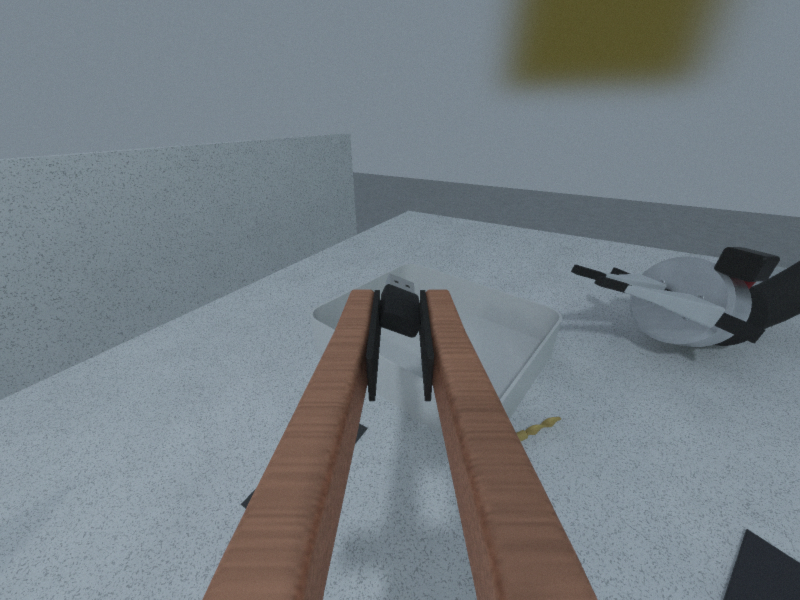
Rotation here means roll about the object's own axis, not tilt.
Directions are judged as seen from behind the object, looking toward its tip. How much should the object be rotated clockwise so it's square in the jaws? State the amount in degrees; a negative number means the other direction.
-24
